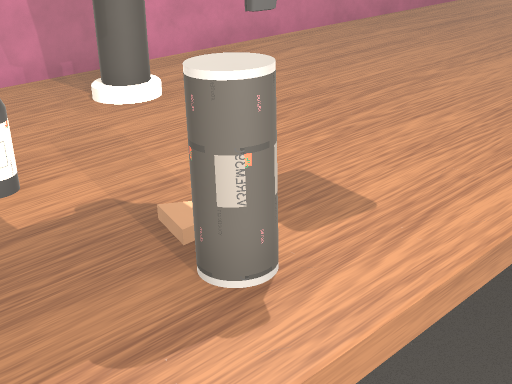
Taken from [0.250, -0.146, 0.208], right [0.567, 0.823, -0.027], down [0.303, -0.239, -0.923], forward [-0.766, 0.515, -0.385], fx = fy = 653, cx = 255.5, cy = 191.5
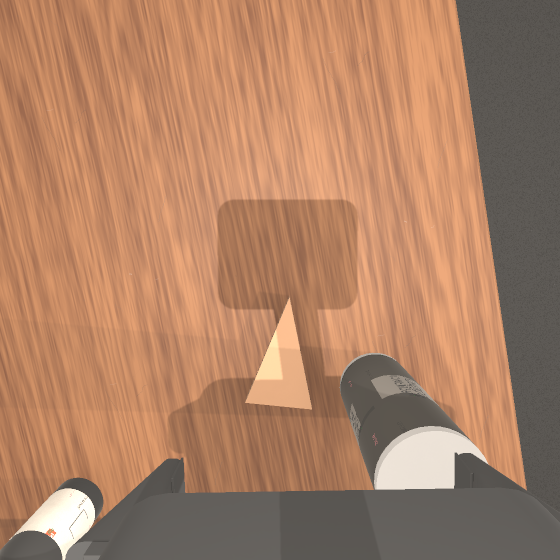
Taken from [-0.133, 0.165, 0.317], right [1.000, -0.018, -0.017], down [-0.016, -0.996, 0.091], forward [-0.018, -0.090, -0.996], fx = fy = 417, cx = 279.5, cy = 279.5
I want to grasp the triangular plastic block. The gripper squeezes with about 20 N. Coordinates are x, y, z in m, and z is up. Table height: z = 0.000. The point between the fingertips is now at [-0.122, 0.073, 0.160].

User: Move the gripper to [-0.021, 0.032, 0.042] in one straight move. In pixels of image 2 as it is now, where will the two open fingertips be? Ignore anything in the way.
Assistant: [376, 435] and [533, 432]

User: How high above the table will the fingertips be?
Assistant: 0.042 m

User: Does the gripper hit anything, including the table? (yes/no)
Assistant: yes

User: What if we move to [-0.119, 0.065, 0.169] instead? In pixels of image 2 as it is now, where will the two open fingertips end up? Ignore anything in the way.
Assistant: [188, 509] and [472, 504]

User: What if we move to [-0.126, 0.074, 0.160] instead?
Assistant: [175, 475] and [444, 471]

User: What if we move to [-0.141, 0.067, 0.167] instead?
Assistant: [130, 503] and [409, 498]

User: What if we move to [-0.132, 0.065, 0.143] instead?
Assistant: [172, 473] and [414, 468]

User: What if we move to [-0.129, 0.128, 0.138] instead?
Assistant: [175, 329] and [419, 323]

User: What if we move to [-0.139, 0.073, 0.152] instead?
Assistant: [147, 467] and [403, 462]
